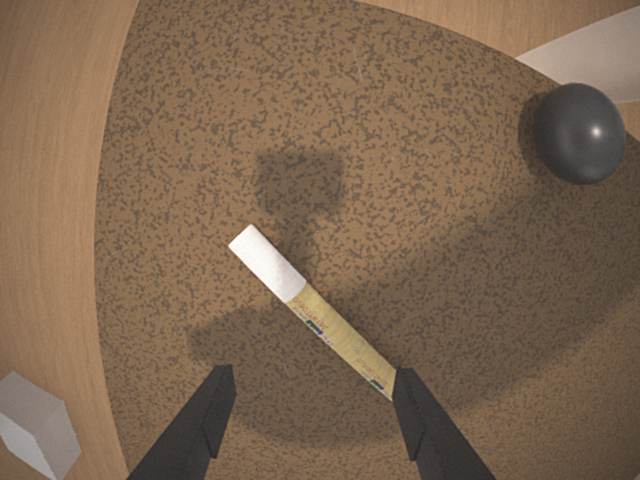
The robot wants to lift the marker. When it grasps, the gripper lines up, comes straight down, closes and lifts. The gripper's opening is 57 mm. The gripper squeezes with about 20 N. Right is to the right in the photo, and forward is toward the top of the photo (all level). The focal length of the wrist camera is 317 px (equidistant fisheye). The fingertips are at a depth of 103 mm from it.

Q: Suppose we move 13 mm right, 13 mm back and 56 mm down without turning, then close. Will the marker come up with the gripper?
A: No
